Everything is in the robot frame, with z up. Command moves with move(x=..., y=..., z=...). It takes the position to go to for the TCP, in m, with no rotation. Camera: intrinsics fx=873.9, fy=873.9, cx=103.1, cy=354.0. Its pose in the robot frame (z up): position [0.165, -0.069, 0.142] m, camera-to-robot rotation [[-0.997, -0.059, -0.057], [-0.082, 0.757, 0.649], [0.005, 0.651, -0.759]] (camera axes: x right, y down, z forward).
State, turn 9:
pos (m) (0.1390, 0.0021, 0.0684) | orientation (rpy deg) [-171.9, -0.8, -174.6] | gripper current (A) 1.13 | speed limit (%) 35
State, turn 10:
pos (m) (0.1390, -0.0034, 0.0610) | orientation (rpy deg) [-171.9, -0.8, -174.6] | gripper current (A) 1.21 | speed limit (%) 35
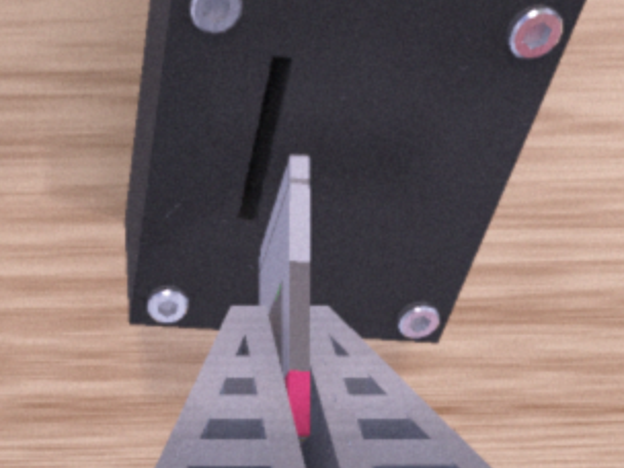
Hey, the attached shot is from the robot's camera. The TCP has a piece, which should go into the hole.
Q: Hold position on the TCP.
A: move(x=0.1390, y=-0.0034, z=0.0610)
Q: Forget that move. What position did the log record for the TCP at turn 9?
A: (0.1390, 0.0021, 0.0684)
